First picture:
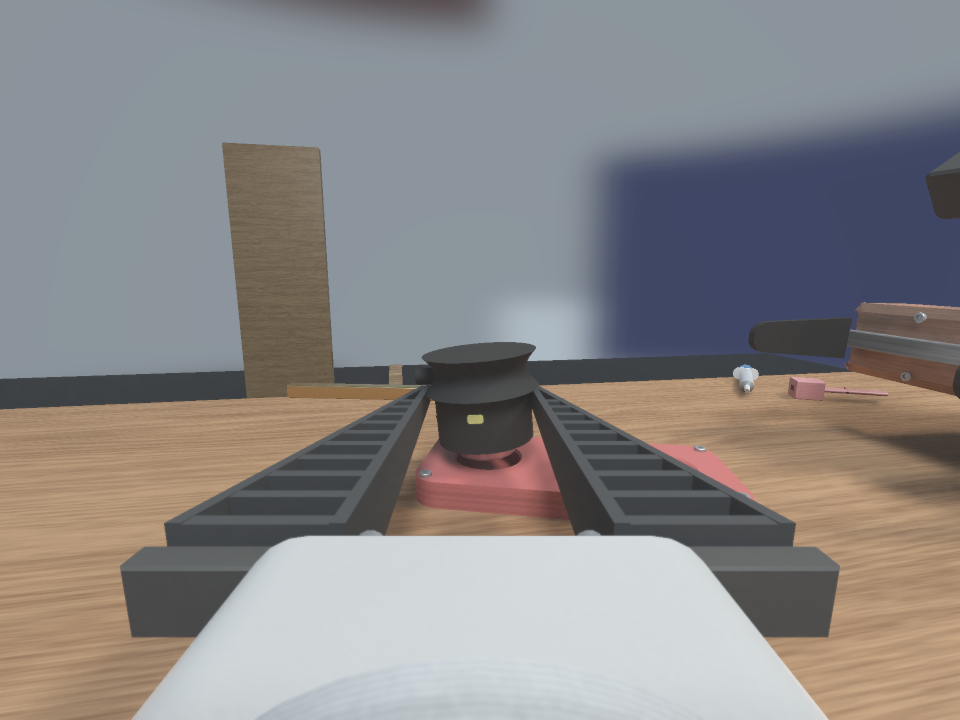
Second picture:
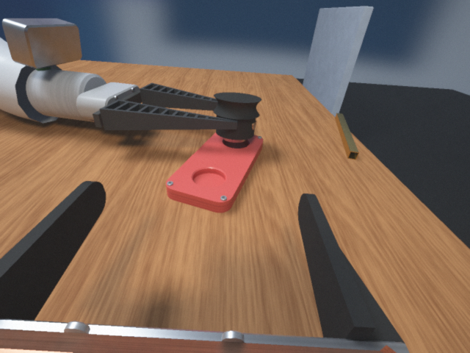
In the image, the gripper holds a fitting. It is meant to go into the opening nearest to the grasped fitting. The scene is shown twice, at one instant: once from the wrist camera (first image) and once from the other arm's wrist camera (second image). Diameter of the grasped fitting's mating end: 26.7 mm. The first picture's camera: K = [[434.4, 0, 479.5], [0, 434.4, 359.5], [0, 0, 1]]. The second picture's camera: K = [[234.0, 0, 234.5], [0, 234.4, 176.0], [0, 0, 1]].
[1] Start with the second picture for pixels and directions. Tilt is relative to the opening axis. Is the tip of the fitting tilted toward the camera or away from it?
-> toward
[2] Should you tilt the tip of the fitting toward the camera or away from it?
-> away
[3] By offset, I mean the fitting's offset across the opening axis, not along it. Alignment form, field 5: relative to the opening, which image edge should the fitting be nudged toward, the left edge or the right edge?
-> Right edge
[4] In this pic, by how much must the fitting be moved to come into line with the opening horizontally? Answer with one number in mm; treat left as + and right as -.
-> -2.0 mm
